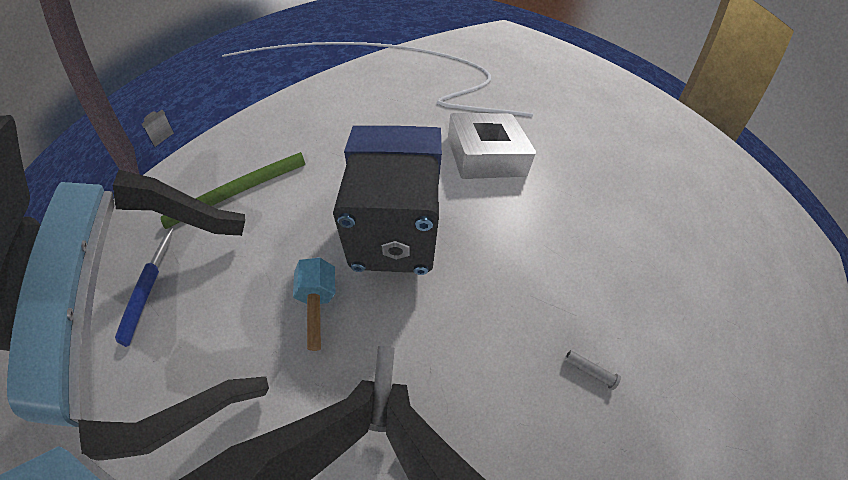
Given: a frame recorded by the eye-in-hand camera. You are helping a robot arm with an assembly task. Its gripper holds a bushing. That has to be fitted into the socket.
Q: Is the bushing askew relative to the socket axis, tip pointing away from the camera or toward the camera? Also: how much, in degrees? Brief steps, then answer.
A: If it were straight, the bushing would be seen about 74° from end-on
It's seen about 87° from end-on
Its rear end leans 87 - 74 = 13° away from the camera, so its tip points toward the camera
=> Toward, 13°
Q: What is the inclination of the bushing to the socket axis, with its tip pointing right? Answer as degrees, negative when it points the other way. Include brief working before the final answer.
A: Tip at x=386, y=347
30 mm back along its center line: x=379, y=428
If it were straight, that would be at x=381, y=430
The difference has a component of 2.2 px left
At about 2.96 px/mm, that's 2.2 / 2.96 = 0.7 mm
Its rear end leans asin(0.7 / 30) = 1° that way, so its tip points right
=> 1
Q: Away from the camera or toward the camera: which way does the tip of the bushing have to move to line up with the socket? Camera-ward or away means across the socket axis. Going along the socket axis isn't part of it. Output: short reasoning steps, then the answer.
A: Tip at x=386, y=347, socket at x=395, y=251
Gap along the axis ≈ 40.2 mm
Pushed straight in, it lands at x=394, y=253
Its miss has a component of 2.3 px away from the camera
Scale that way ≈ 1.33 px/mm
Offset = 2.3 / 1.33 = 1.7 mm
=> Toward
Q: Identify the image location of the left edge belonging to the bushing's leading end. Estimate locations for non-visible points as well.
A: x=378, y=346
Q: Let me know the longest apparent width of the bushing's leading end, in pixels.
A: 17 px
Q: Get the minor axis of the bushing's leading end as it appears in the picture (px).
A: 1 px
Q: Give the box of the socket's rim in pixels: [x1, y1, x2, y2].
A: [388, 247, 403, 255]
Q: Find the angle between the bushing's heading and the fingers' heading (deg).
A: 69°
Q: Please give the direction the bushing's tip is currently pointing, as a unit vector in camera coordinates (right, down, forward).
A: [0.08, -0.92, 0.39]
